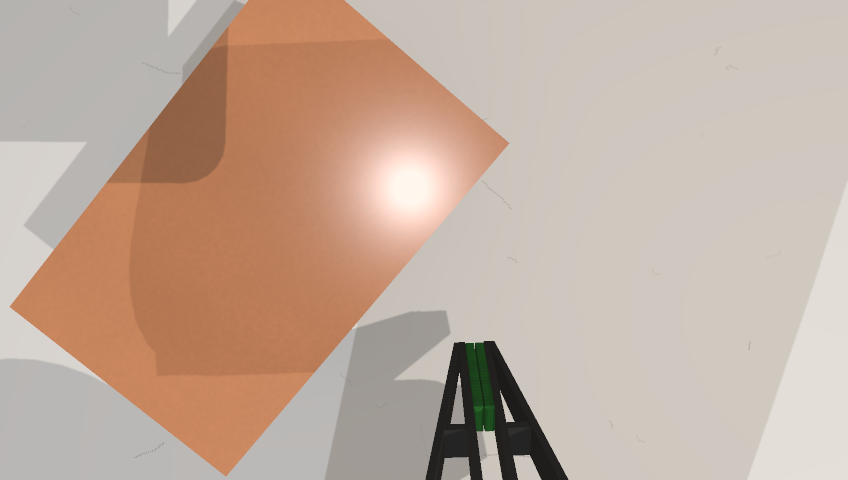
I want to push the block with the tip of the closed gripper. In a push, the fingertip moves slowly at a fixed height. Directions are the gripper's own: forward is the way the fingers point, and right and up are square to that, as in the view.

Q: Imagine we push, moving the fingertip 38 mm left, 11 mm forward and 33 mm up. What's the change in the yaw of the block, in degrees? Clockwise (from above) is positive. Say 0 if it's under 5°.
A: 0
